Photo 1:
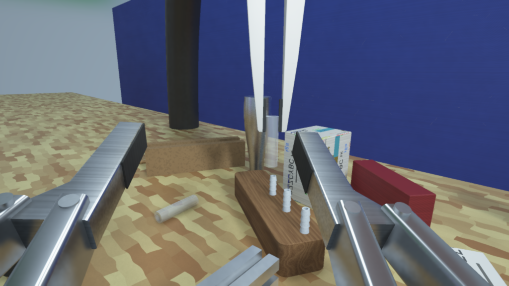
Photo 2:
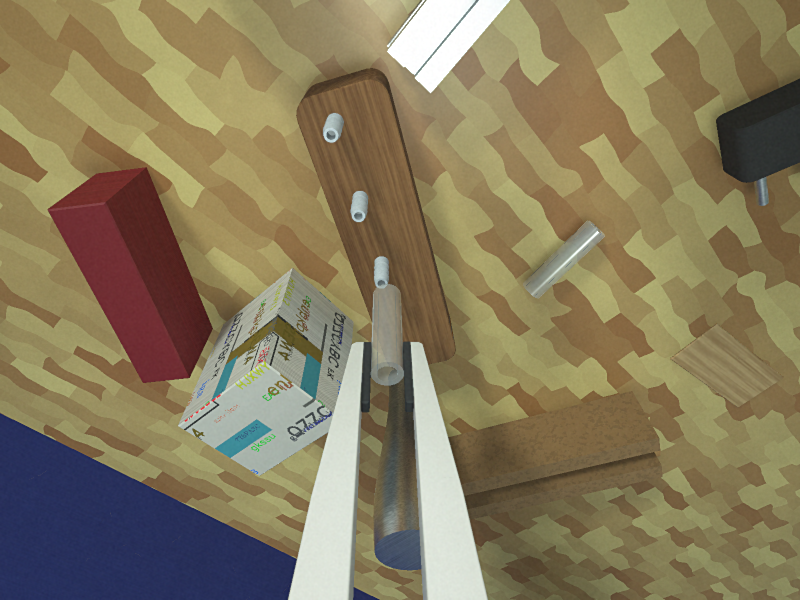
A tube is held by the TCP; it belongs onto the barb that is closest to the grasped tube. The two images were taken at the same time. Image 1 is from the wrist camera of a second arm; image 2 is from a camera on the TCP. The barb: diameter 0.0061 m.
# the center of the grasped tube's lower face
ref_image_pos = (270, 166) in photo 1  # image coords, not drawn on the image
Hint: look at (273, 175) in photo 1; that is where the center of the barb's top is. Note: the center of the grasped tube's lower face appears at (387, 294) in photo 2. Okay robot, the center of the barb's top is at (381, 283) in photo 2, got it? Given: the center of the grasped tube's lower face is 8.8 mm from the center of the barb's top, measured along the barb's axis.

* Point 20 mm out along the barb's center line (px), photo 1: (274, 152)
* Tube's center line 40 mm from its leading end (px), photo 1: (272, 117)
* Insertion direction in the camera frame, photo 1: [-0.01, 0.97, 0.25]
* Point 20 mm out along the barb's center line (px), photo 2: (381, 313)
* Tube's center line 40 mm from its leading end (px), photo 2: (387, 371)
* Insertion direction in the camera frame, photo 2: [-0.02, -0.56, 0.83]
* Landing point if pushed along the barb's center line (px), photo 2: (386, 282)
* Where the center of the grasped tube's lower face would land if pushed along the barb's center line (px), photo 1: (270, 176)
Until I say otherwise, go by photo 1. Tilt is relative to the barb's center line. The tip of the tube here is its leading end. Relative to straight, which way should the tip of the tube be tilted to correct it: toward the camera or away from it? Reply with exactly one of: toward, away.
away
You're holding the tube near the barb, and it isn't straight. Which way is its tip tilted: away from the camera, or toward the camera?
toward
